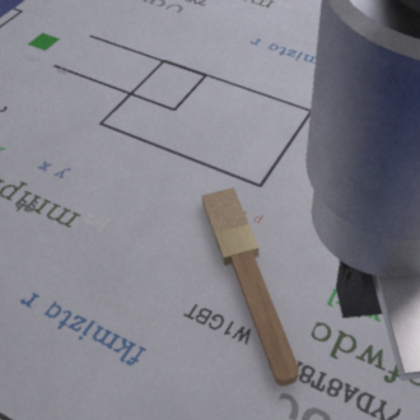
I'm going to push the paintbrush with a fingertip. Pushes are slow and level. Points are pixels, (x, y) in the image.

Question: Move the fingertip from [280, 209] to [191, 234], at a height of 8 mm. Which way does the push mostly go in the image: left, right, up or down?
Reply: left

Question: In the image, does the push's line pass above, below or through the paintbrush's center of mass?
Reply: Above it

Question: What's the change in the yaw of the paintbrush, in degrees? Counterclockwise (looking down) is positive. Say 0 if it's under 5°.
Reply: 32
